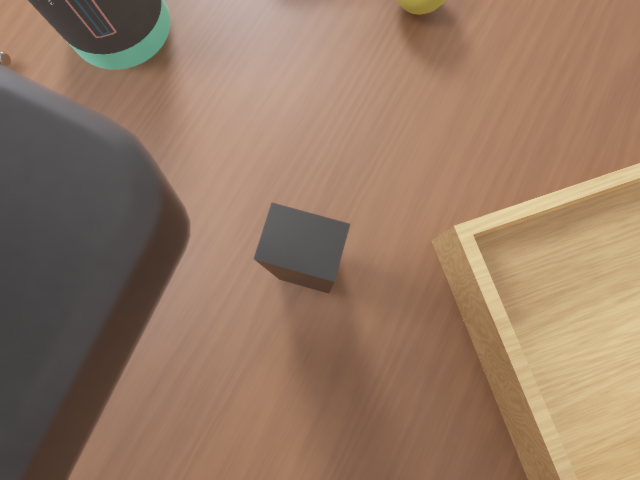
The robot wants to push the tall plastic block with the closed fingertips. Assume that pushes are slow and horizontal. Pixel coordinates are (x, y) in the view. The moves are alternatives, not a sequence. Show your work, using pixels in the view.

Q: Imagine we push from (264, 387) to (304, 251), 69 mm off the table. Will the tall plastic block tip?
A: Center of mass: (306, 258)
The push is 69 mm up, and the edge of the base is 11 mm past the center of mass.
Tipping takes table friction over about 0.2, and most tables have more.
Answer: Yes

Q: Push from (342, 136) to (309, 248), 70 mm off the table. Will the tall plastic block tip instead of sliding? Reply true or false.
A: Center of mass: (306, 258)
The push is 70 mm up, and the edge of the base is 11 mm past the center of mass.
Tipping takes table friction over about 0.2, and most tables have more.
Answer: true
